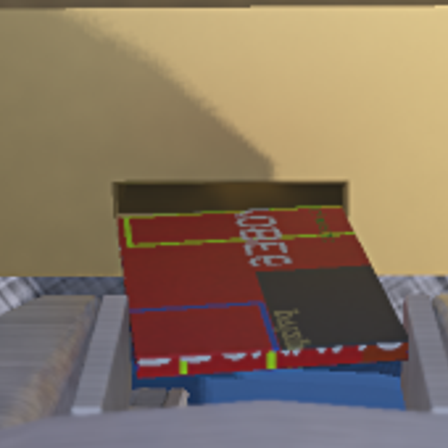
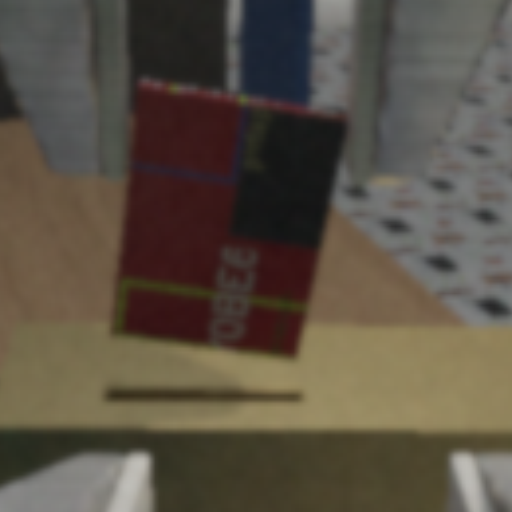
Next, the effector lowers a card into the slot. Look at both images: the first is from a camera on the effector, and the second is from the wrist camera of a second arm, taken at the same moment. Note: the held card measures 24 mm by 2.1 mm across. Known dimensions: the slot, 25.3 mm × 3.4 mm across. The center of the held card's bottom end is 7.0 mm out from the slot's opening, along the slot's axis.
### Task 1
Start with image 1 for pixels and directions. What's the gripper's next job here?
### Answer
Swing the card's rear end 9° left and 3° to the near side, pivoting on its leading end. Then push it straight in.
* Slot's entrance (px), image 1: (230, 199)
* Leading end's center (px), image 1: (229, 219)
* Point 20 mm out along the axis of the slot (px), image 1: (226, 263)
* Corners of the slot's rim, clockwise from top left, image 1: (116, 185), (344, 184), (344, 213), (118, 214)
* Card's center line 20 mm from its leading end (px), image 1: (255, 300)
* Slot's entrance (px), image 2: (204, 393)
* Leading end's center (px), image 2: (204, 345)
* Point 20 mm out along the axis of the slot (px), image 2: (204, 249)
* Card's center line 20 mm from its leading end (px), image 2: (228, 199)
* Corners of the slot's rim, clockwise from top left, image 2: (108, 386), (299, 388), (301, 400), (106, 399)
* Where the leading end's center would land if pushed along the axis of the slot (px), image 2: (204, 393)
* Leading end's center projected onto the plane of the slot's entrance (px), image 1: (230, 199)
